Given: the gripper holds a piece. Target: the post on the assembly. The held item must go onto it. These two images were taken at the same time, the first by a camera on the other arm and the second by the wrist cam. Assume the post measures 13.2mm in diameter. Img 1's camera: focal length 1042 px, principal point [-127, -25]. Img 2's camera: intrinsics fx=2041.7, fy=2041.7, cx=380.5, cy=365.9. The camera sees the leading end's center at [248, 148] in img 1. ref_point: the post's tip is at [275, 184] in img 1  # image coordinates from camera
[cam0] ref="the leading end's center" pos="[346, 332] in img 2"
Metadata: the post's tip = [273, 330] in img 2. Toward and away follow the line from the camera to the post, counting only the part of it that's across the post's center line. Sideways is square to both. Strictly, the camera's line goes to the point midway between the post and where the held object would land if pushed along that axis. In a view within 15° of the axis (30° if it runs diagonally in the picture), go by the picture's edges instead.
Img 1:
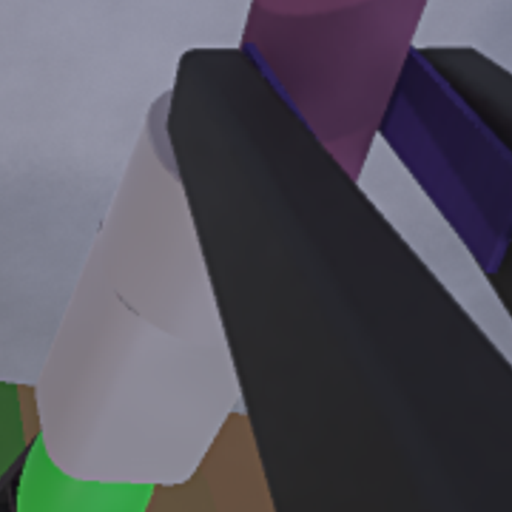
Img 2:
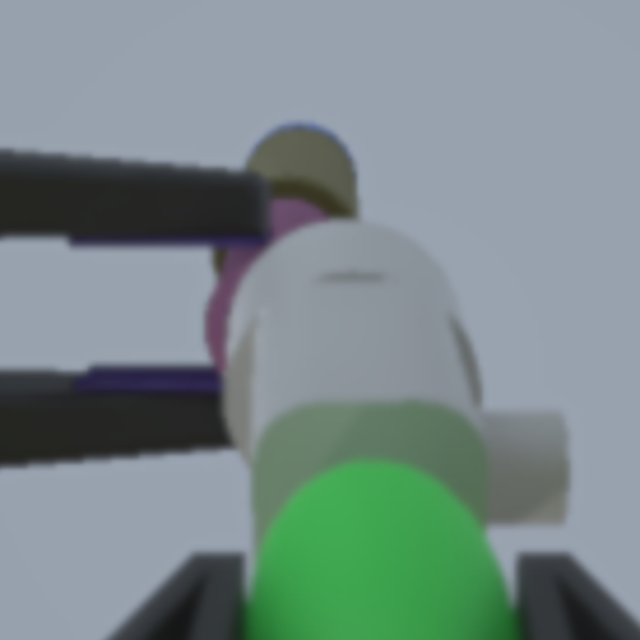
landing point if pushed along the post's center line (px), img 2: [345, 330]
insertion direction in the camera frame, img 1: [0.02, -0.83, -0.55]
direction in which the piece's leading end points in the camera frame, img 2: [-0.05, -0.30, 0.95]
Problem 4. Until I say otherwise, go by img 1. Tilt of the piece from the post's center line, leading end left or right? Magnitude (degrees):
7° right
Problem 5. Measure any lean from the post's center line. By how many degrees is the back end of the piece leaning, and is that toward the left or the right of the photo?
7°, toward the left.
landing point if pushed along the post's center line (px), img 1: [251, 138]
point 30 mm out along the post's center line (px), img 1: [212, 375]
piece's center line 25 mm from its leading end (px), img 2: [356, 421]
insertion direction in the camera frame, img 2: [-0.02, -0.18, 0.98]
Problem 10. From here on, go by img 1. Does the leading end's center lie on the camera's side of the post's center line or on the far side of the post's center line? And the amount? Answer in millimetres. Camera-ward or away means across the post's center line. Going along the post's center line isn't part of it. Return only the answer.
5.8 mm to the far side
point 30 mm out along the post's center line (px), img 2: [261, 393]
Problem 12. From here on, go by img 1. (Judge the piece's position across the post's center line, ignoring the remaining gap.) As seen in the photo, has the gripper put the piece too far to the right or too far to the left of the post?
It has put it too far to the left.
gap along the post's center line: 1.4 mm
